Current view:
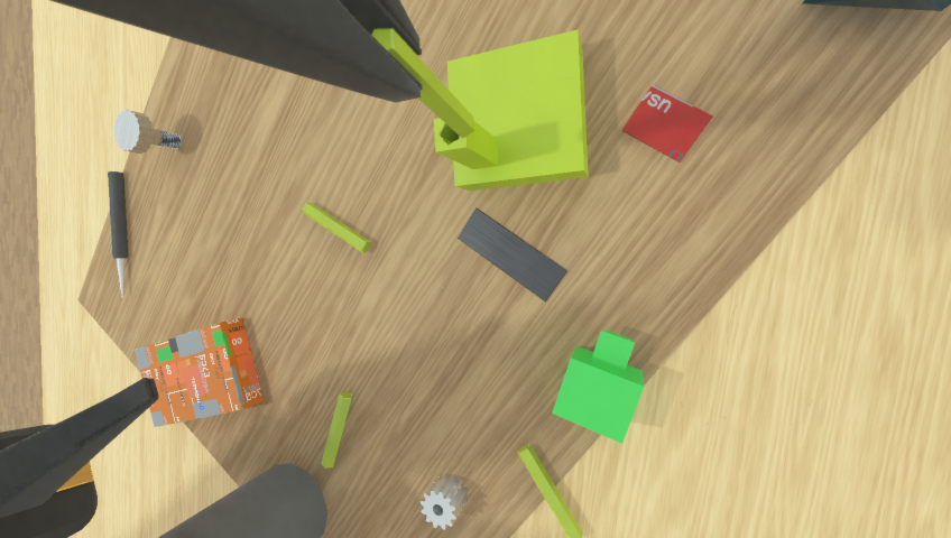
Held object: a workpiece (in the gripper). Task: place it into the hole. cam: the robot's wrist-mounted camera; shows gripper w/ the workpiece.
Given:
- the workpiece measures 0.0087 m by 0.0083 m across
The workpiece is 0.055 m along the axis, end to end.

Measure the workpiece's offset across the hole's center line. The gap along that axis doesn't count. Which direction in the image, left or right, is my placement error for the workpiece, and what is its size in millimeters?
Right, 11 mm
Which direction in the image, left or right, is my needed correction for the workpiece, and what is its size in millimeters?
Left, 11 mm
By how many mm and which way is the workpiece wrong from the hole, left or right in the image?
11 mm right
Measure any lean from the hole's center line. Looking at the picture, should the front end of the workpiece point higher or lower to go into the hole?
higher
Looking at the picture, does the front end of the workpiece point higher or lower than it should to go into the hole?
lower
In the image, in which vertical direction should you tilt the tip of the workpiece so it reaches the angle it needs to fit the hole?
Up
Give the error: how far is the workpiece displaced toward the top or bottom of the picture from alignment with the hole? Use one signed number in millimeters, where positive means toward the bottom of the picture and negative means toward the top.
+2 mm
